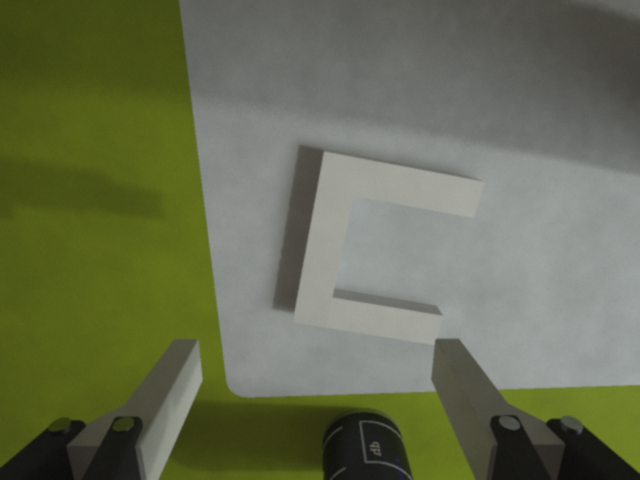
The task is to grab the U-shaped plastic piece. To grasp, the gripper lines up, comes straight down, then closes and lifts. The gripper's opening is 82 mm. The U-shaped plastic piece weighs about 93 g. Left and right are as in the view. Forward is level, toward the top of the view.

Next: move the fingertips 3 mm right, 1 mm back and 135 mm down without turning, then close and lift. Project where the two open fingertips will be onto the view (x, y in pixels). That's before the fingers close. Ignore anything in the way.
(261, 244) and (380, 244)

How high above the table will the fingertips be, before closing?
5 mm

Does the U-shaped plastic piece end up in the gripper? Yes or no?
Yes

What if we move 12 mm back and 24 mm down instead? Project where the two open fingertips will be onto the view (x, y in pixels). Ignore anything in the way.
(219, 350) and (414, 350)

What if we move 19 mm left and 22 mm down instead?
(169, 328) and (371, 328)
